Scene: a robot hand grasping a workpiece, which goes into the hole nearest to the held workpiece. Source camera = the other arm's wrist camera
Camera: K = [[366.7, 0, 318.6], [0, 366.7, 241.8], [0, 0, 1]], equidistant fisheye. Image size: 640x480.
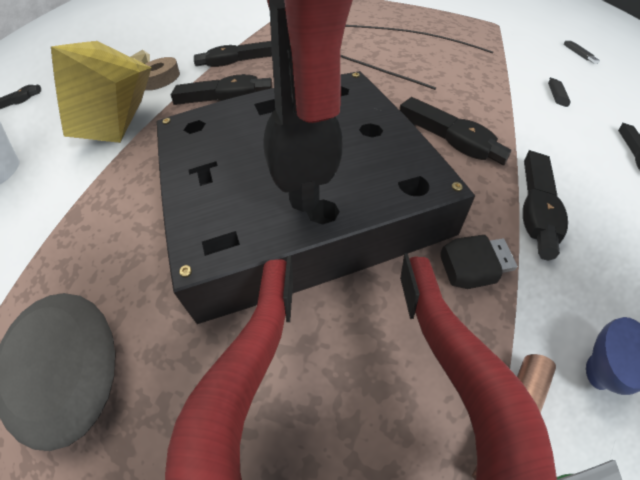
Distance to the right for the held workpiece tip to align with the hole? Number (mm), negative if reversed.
6.1
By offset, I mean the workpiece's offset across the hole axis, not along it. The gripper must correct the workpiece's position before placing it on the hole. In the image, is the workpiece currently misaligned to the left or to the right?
To the left
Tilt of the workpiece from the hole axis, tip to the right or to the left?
left
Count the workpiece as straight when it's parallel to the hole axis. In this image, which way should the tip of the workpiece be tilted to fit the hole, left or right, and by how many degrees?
Right, 2 degrees
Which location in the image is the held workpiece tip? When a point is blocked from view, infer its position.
(304, 201)
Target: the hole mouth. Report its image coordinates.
(322, 211)
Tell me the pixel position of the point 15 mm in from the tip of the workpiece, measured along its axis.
(303, 167)
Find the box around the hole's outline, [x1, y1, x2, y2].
[306, 199, 339, 224]
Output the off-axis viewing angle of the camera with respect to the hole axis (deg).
41°
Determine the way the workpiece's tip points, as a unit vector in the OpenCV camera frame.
[-0.02, 0.60, 0.80]
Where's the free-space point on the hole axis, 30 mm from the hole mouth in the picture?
(321, 141)
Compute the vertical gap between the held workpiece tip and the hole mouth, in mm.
5.1 mm
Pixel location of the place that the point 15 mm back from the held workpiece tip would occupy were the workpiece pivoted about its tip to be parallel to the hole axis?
(301, 167)
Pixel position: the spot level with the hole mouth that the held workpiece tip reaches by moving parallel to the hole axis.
(304, 211)
